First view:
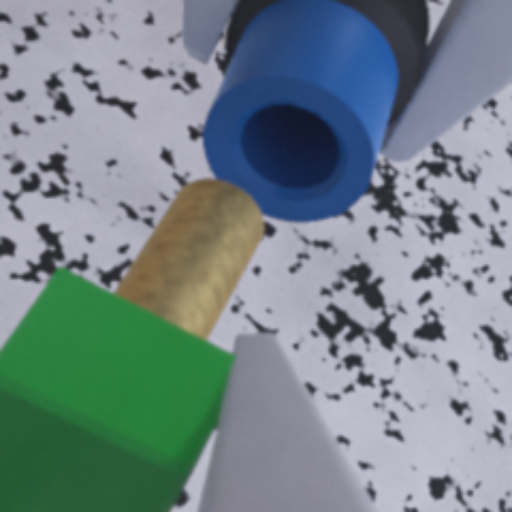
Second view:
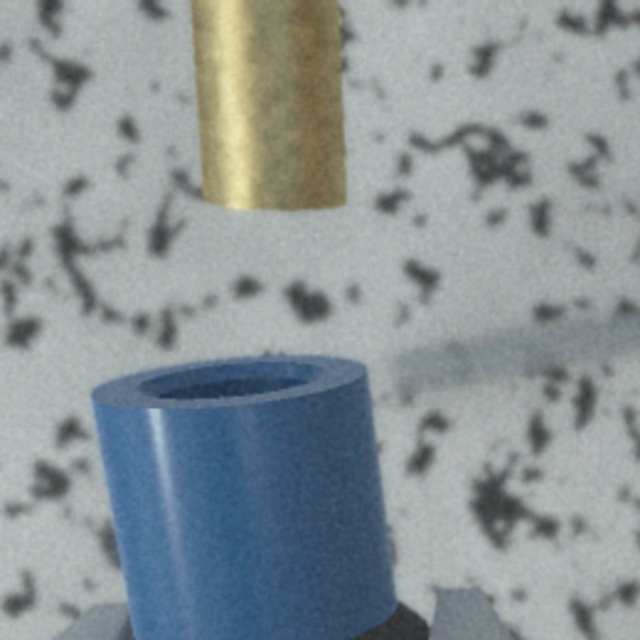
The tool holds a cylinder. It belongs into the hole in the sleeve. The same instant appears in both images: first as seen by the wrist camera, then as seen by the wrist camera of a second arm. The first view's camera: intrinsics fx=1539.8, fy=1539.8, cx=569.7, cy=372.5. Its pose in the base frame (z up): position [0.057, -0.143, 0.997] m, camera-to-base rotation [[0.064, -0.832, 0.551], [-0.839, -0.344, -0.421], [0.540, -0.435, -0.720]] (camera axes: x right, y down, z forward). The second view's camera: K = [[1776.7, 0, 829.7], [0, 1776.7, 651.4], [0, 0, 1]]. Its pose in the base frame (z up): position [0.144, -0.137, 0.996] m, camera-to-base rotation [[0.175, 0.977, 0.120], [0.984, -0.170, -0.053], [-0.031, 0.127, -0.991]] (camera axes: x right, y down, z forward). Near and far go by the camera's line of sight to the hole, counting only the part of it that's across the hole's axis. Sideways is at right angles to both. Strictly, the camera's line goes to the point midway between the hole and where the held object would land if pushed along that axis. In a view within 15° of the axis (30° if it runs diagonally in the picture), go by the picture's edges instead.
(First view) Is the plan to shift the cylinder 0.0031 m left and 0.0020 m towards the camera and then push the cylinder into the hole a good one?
No. That move goes the wrong way. Swing the cylinder's back end 5.3° right, pivoting on its tip. Shift the cylinder 0.0031 m right and 0.0020 m towards the camera. Then guide it straight in.
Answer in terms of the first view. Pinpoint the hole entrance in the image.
[288, 152]
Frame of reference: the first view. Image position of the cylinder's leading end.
[218, 219]
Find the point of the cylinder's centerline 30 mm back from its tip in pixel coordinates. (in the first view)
[60, 485]
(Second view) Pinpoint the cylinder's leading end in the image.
[276, 201]
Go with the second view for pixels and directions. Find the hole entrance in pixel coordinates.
[231, 379]
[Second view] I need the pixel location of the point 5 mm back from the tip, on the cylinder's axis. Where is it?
[270, 97]
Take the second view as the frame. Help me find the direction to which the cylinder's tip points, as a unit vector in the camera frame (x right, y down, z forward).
[-0.06, 0.93, 0.36]
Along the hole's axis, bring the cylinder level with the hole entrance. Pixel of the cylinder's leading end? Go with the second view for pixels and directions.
[299, 368]
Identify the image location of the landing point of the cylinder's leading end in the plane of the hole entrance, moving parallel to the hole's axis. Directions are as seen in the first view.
[243, 156]
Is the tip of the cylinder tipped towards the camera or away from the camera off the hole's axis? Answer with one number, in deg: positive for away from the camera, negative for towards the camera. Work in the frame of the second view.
2.3
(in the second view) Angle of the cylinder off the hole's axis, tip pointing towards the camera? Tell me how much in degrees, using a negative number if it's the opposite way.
-2.3
